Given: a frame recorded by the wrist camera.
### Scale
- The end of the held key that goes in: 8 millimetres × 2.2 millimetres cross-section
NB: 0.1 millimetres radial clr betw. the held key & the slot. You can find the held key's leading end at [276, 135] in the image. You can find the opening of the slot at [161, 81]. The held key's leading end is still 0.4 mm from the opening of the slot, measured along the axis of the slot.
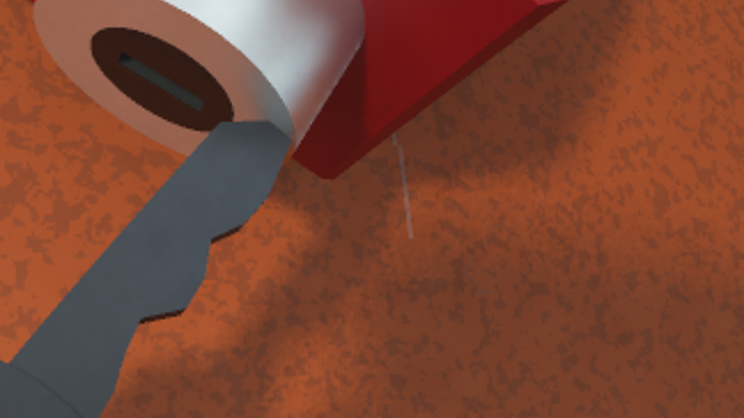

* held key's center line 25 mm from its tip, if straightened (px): [120, 385]
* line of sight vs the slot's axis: 64°
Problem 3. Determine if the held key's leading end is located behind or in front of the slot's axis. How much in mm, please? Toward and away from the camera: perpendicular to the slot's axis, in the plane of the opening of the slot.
in front, 4 mm
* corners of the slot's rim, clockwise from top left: [121, 50], [205, 101], [199, 111], [117, 62]
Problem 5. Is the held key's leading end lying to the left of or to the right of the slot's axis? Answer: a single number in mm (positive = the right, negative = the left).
+10
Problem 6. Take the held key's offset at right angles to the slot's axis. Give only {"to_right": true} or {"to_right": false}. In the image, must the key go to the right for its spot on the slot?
{"to_right": false}
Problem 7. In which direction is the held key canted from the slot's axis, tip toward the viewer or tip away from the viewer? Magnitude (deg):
away, 4°
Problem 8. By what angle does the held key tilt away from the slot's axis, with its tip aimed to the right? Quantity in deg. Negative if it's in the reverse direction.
+8
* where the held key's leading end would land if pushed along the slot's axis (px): [278, 131]
